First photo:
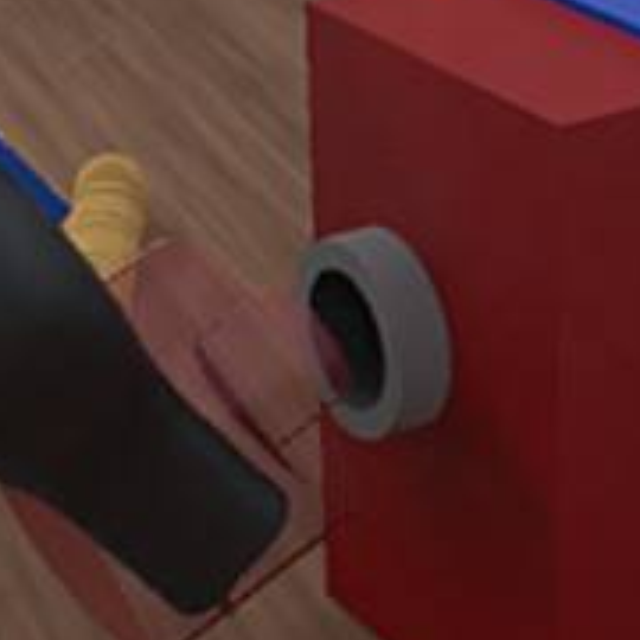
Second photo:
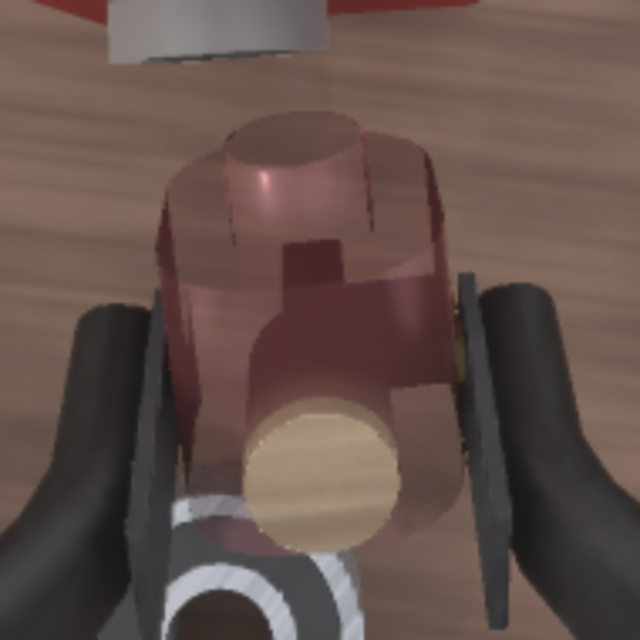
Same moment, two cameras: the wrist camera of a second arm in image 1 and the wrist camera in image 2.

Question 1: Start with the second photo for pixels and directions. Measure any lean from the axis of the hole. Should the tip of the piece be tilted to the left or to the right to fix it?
The tip should be tilted to the right.

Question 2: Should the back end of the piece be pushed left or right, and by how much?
Left, 3°

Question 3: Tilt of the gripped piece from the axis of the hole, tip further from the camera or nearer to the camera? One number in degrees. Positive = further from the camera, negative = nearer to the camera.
-22

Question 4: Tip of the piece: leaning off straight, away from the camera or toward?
Toward

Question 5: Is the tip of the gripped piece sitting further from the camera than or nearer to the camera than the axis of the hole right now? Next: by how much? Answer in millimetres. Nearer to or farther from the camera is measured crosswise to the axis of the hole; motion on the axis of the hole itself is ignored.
nearer, 5 mm

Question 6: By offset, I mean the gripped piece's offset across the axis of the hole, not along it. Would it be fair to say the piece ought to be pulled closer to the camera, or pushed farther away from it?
pushed

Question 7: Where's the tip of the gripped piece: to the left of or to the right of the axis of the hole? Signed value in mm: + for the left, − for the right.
-7

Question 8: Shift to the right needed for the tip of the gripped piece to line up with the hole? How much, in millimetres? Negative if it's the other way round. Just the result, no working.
-7

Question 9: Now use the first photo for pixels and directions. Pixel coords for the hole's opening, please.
x=346, y=339

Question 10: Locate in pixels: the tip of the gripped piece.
x=310, y=338

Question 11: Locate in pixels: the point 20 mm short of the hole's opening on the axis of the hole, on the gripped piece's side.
x=179, y=388

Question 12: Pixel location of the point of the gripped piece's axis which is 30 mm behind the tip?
x=75, y=515

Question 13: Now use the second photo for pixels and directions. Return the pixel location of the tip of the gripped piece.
x=292, y=137

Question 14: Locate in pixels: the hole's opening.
x=220, y=56

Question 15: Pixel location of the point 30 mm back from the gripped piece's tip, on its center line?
x=322, y=417

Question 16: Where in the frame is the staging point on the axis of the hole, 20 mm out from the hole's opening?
x=230, y=262

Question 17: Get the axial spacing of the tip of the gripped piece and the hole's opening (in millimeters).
8 mm

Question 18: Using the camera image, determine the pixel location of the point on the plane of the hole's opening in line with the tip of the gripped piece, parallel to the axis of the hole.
x=287, y=49

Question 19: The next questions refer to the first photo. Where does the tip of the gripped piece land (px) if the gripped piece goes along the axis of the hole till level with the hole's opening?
x=379, y=318

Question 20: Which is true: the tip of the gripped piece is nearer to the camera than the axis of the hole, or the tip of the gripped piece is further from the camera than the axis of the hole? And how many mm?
nearer, 9 mm

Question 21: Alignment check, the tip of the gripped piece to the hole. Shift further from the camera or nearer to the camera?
further
